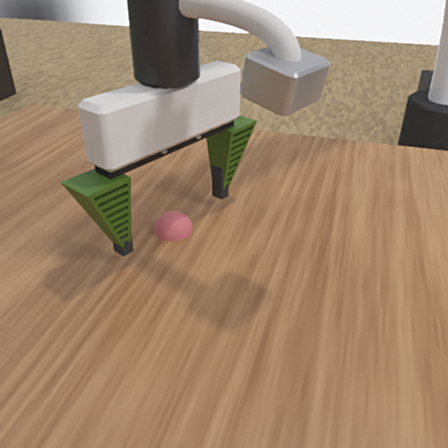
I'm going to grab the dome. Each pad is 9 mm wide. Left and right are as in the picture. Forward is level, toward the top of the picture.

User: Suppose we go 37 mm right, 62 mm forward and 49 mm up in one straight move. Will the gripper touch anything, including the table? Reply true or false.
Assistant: false
